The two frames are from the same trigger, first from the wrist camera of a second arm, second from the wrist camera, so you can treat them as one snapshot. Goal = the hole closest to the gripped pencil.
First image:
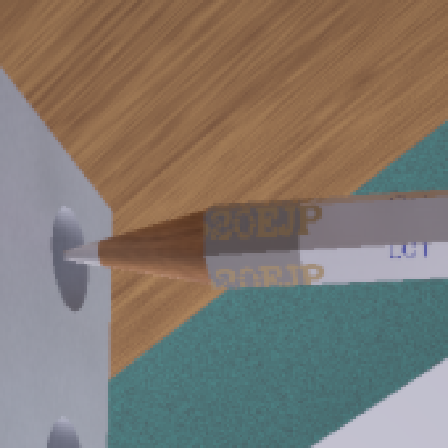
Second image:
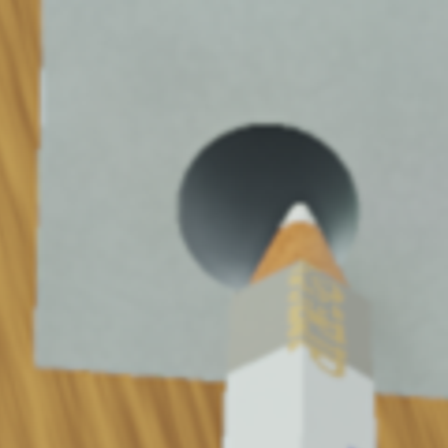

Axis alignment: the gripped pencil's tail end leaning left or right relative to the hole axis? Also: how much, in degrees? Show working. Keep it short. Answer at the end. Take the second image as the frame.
Leading end at [300, 212]
20 mm back along its center line: [299, 362]
If it were straight, that would be at [299, 362]
The difference has a component of 0.0 px right
At about 17.95 px/mm, that's 0.0 / 17.95 = 0.0 mm
Its tail end leans asin(0.0 / 20) = 0° that way
Answer: 0 degrees

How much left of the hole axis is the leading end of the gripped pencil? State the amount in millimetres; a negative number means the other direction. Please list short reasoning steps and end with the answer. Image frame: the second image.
Leading end at [300, 212], hole at [268, 211]
Gap along the axis ≈ 0.1 mm
Pushed straight in, it lands at [300, 211]
Its miss has a component of 31.9 px right
Scale that way ≈ 16.56 px/mm
Offset = 31.9 / 16.56 = 1.9 mm
Answer: -1.9

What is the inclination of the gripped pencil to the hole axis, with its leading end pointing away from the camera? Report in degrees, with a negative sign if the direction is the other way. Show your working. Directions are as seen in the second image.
Leading end at [300, 212]
20 mm back along its center line: [299, 362]
If it were straight, that would be at [299, 362]
The difference has a component of 0.0 px closer to the camera
At about 16.62 px/mm, that's 0.0 / 16.62 = 0.0 mm
Its tail end leans asin(0.0 / 20) = 0° that way
Answer: 0
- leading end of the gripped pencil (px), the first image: [65, 255]
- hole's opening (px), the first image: [70, 260]
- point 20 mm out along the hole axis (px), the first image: [246, 250]
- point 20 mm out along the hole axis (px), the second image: [264, 361]
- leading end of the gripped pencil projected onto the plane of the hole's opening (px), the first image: [64, 255]
